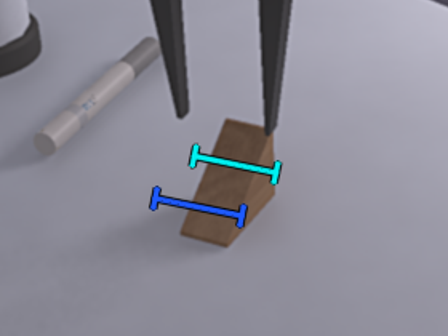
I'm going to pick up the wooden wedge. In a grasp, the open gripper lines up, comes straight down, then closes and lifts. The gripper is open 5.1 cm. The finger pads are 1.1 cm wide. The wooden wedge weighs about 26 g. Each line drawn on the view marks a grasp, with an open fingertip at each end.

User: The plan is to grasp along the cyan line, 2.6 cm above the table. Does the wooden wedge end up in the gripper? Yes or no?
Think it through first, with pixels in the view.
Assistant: Open fingertips: (194, 156) and (275, 172)
Way in: clear.
The fingers overlap it by 1.3 cm from their tips.
Width at the pads: 2.9 cm
Once gripped, the pads press on it head-on.
Weight: about 26 g
Center of mass: (234, 184), 0.5 cm horizontally from the middle of where it's gripped
The pads can hold that.
Answer: Yes
